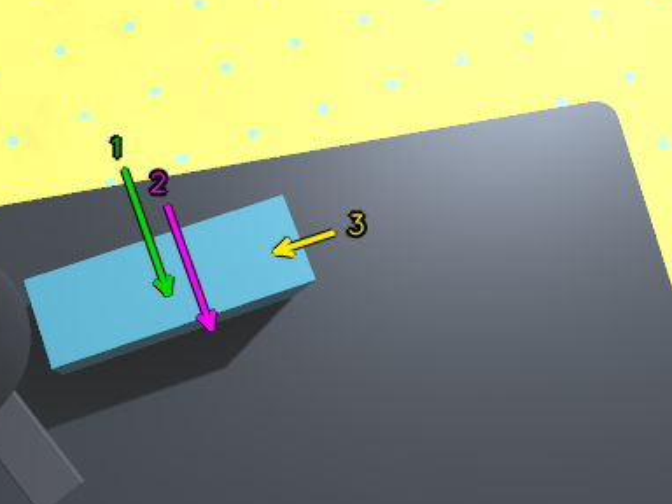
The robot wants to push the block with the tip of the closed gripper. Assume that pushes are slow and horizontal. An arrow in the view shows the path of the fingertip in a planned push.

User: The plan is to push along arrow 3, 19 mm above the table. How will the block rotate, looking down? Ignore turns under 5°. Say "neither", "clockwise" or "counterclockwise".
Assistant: neither
